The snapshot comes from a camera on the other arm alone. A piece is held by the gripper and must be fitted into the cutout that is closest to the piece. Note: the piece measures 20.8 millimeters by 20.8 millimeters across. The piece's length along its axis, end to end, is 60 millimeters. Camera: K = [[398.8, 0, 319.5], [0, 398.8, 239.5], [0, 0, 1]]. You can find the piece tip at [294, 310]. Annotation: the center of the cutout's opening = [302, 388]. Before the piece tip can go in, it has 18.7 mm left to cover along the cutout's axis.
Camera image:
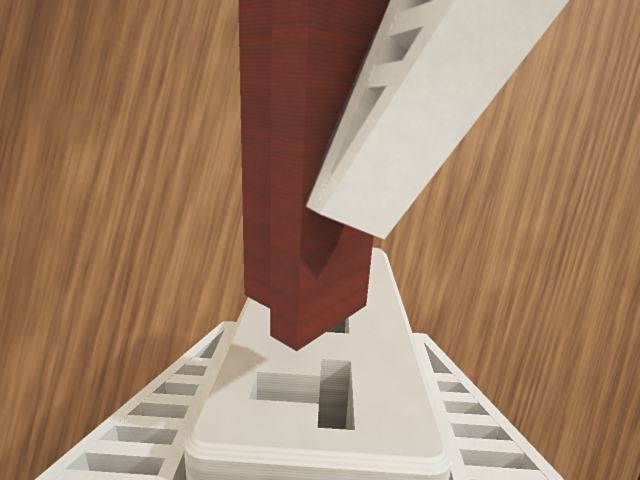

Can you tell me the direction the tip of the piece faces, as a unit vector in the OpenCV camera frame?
[-0.05, 0.93, 0.36]

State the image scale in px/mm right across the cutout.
4.6

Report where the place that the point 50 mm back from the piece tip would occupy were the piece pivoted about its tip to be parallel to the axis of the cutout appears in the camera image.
[301, 33]

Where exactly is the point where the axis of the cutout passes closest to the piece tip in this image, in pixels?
[305, 311]

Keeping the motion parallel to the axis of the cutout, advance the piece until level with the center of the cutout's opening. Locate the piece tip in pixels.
[291, 387]

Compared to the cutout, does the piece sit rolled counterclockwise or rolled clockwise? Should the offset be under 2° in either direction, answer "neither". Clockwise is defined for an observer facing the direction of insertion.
Clockwise

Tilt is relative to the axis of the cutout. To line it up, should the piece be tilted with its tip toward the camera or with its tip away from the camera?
Tilt it 2° with its tip toward the camera.

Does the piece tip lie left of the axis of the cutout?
Yes

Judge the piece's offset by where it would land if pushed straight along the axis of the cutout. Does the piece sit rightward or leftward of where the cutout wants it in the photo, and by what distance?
Leftward, 2.4 mm

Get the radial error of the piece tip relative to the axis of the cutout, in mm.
2.4 mm
